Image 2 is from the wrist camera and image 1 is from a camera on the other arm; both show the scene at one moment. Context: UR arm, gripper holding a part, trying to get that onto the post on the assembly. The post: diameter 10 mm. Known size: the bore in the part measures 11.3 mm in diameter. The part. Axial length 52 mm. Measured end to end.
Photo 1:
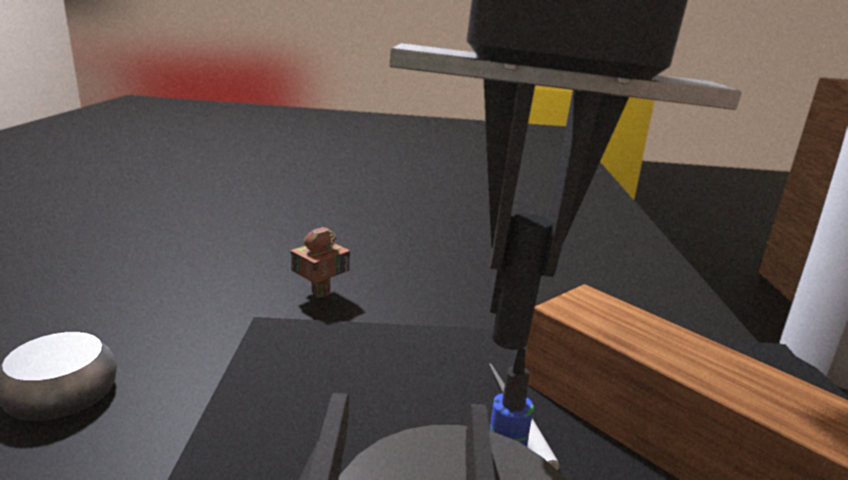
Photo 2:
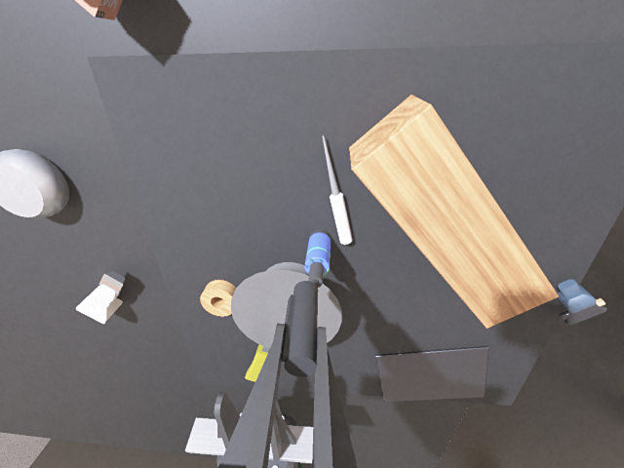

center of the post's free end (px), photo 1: (521, 350)
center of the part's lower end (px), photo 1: (509, 340)
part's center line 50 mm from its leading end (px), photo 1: (531, 224)
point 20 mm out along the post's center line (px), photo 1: (528, 305)
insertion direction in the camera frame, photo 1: [-0.06, 0.92, 0.38]
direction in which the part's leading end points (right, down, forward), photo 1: [-0.11, 0.92, 0.38]
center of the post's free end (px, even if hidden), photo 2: (314, 293)
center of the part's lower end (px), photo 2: (306, 289)
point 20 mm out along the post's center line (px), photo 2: (311, 318)
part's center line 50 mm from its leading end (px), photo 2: (300, 363)
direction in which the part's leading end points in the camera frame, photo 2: [0.04, -0.52, 0.85]
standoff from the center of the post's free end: 1.7 mm
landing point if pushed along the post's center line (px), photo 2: (306, 288)
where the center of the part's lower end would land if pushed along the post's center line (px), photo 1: (508, 344)
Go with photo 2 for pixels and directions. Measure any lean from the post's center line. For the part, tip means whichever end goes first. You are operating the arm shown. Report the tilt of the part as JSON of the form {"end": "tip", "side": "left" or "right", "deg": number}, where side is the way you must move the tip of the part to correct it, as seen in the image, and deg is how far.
{"end": "tip", "side": "right", "deg": 2.8}
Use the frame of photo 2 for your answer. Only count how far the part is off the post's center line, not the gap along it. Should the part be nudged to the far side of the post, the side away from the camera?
Yes
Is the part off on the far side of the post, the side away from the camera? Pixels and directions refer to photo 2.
No
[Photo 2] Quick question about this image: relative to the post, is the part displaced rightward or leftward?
It's displaced leftward.
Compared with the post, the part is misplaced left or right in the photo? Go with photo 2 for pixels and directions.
Left
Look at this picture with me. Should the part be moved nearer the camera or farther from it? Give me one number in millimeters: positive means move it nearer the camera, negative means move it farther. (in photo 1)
+2.8 mm
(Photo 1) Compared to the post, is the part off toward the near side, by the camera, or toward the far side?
Toward the far side, 2.8 mm.
